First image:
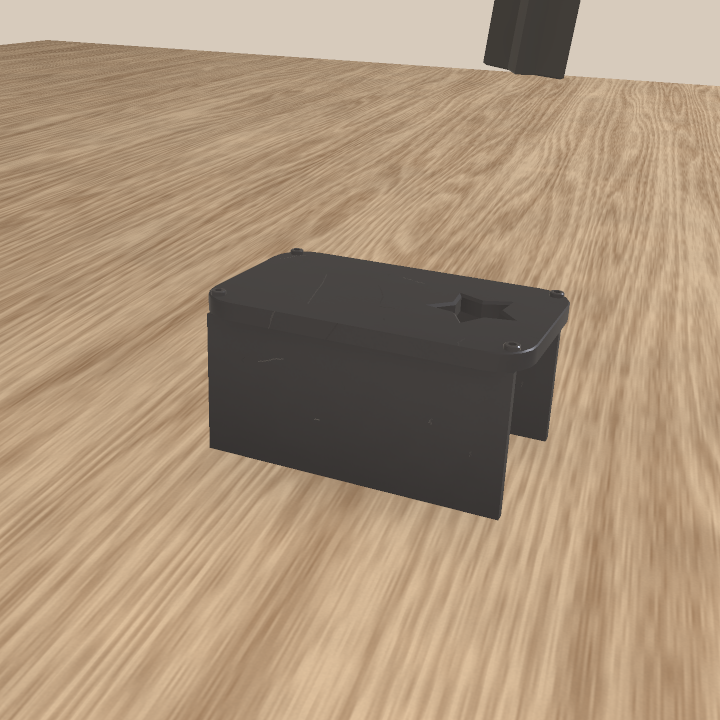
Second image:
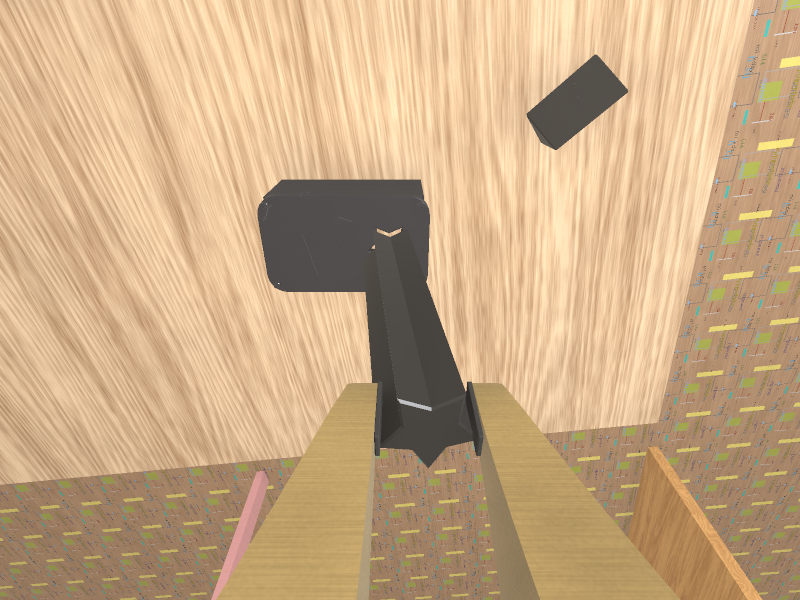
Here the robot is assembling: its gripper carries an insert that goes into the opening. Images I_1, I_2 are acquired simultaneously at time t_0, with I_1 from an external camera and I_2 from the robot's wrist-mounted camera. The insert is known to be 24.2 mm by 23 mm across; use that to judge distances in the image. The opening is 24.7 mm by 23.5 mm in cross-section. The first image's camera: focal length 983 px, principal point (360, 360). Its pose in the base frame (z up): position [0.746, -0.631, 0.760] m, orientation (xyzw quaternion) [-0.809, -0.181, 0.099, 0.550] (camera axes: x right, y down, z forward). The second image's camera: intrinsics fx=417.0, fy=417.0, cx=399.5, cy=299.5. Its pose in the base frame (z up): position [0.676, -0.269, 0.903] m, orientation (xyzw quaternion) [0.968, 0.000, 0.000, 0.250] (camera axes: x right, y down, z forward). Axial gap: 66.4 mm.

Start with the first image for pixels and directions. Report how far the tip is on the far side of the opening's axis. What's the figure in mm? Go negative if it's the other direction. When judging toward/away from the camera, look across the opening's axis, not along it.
22
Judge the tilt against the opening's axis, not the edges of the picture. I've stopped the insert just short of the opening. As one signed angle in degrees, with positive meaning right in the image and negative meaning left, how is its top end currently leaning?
6°
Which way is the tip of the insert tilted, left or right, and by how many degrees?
Left, 6 degrees
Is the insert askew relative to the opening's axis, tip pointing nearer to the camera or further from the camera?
further
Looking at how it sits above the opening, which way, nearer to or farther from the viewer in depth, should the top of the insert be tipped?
Away from the viewer
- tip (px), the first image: (526, 71)
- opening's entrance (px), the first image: (475, 308)
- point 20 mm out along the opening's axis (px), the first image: (480, 242)
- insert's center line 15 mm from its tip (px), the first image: (536, 17)
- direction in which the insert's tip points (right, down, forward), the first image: [-0.13, 0.90, 0.42]
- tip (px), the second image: (390, 251)
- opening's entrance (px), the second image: (389, 245)
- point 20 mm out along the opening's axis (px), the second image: (388, 258)
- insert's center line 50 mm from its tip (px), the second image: (403, 308)
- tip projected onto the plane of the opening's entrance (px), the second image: (392, 207)
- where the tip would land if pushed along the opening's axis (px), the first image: (504, 288)
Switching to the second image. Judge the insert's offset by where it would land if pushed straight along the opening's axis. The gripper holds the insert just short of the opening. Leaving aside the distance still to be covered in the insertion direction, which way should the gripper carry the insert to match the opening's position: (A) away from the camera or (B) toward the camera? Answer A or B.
A
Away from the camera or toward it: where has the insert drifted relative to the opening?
Toward it
